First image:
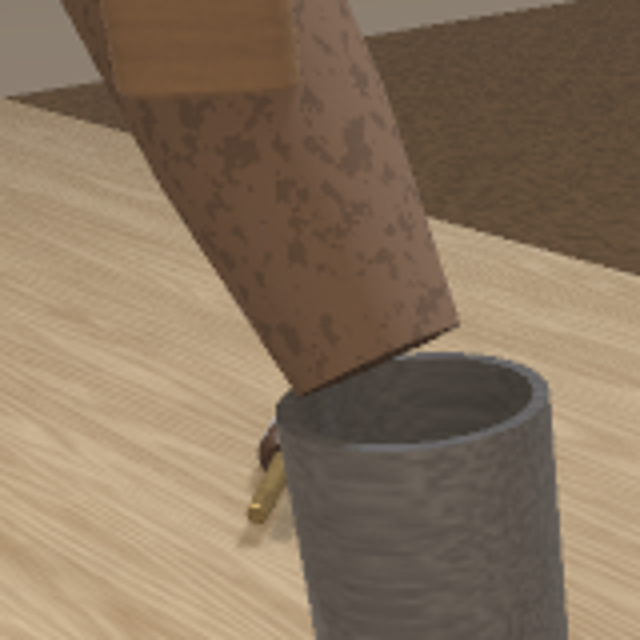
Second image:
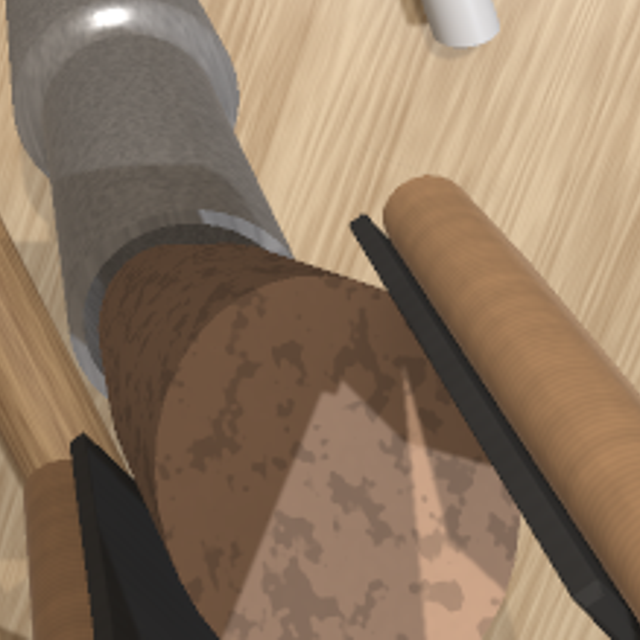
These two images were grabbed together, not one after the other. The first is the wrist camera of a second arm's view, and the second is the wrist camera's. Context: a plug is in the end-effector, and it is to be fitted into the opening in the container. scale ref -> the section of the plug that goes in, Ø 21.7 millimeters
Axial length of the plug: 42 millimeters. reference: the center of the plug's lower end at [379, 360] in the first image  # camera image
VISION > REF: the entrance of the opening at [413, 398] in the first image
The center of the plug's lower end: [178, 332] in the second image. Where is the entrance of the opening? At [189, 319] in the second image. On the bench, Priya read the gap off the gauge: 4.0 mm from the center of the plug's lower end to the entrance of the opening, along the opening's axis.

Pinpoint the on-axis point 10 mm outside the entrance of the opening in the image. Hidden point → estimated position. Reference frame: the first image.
[400, 292]

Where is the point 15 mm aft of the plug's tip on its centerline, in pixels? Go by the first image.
[304, 203]

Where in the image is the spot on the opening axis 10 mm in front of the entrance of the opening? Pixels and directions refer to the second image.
[211, 393]

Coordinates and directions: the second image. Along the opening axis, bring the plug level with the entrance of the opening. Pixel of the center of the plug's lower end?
[171, 305]

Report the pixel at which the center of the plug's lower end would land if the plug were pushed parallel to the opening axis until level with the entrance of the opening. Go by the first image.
[385, 402]

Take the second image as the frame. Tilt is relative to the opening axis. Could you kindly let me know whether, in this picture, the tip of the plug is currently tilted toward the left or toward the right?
The tip is tilted toward the left.

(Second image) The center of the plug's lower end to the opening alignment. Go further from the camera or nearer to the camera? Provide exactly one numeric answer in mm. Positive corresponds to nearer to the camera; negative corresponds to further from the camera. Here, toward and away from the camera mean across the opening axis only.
-2.2

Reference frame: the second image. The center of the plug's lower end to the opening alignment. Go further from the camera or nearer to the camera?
Further

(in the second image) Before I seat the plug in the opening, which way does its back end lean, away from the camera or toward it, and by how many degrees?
Toward the camera, by 26.1 degrees.

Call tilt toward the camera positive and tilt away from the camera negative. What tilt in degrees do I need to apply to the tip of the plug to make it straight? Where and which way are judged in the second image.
+26.1°

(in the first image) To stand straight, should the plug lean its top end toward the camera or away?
toward

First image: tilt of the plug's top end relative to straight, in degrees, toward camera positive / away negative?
-21.3°
